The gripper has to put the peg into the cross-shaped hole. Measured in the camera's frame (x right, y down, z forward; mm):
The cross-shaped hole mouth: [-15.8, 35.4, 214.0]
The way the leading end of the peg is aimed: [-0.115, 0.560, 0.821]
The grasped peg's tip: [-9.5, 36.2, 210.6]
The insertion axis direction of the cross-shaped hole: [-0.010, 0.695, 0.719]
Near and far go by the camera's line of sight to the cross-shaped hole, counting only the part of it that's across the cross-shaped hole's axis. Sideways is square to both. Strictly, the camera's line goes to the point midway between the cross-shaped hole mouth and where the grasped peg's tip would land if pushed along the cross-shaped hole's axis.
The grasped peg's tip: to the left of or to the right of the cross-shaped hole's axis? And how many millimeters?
6.0 mm right
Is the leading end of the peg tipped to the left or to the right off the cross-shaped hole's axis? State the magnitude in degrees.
5 degrees left
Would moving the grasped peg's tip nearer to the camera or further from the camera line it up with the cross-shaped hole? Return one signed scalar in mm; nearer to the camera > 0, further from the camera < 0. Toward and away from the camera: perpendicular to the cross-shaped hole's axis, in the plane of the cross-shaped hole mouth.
-3.5
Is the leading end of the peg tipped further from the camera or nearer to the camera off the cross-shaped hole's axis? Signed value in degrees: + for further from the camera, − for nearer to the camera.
10
